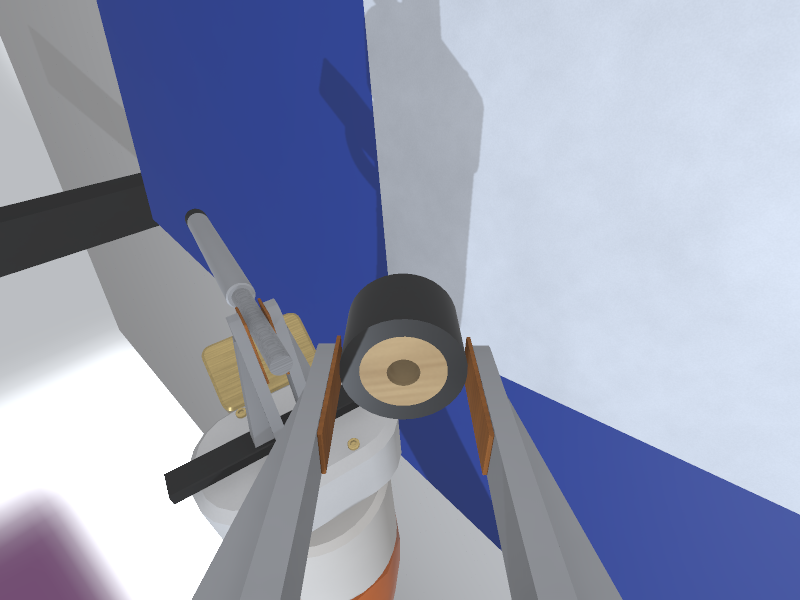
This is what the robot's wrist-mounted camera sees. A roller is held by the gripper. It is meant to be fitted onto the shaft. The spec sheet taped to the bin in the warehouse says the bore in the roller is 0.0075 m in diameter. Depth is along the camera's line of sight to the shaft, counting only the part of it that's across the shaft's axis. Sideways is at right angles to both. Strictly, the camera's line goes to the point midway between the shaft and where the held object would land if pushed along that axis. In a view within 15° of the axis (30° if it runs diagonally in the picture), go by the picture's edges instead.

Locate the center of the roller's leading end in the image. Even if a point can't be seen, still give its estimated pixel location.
(402, 320)
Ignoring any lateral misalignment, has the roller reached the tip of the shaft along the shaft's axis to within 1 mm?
no
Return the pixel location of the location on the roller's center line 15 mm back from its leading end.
(403, 355)
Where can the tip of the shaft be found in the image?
(281, 365)
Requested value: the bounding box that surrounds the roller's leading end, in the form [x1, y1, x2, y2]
[348, 272, 456, 362]
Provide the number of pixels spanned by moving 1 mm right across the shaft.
3.7
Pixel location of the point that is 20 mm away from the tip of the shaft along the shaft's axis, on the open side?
(306, 408)
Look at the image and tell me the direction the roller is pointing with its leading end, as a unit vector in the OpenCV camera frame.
[0.00, -0.51, 0.86]
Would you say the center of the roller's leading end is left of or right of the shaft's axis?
right
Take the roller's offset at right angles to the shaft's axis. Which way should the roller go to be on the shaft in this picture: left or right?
left
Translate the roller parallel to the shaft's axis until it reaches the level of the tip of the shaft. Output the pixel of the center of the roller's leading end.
(370, 291)
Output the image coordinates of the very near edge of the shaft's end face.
(274, 358)
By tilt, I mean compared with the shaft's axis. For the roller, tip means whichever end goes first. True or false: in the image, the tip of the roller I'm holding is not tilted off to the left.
True
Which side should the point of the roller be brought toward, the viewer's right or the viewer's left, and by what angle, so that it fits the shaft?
The viewer's left, 27.2°
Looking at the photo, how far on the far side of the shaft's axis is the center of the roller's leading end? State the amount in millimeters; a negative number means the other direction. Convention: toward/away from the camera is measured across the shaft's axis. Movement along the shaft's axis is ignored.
-1
